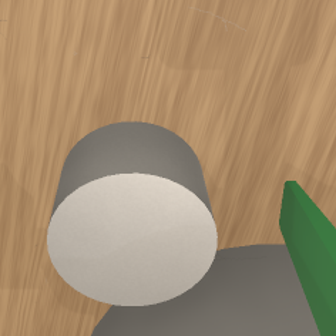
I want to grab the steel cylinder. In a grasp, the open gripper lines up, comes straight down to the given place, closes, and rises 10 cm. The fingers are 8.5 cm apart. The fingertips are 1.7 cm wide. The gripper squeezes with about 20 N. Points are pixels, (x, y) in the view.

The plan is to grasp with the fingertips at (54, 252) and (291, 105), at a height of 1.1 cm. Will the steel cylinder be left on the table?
No.
